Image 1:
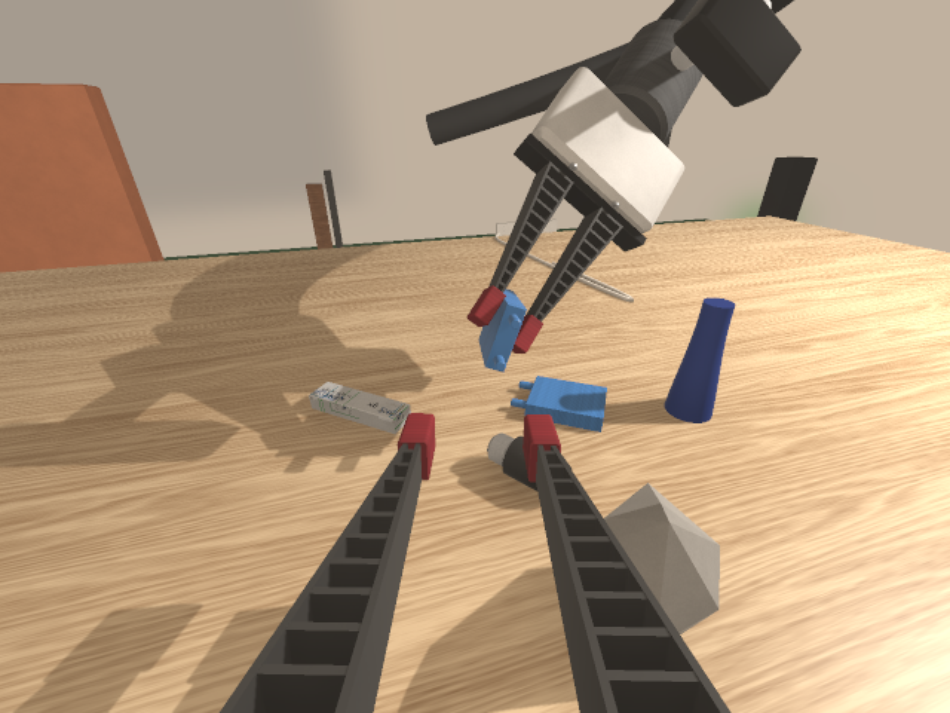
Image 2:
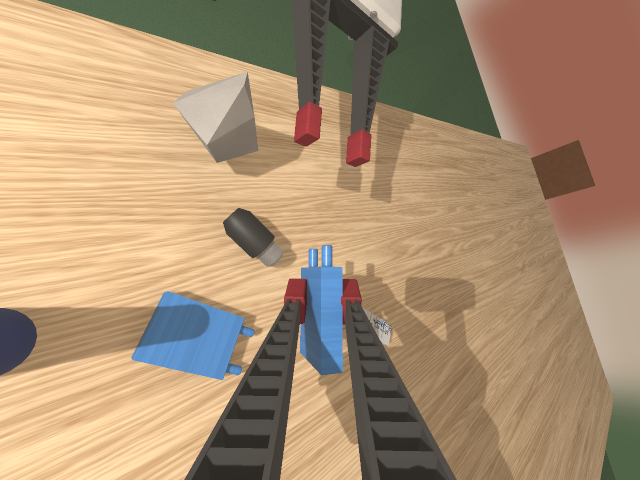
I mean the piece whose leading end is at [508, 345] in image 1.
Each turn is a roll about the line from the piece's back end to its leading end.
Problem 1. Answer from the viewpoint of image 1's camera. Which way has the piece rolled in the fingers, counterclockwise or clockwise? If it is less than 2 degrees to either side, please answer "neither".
counterclockwise

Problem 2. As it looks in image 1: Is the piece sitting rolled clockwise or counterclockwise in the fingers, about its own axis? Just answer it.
counterclockwise

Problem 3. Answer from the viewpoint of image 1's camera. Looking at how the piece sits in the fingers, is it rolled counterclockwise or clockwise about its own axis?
counterclockwise

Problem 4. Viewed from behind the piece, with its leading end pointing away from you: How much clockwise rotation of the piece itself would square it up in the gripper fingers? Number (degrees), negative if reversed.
-19
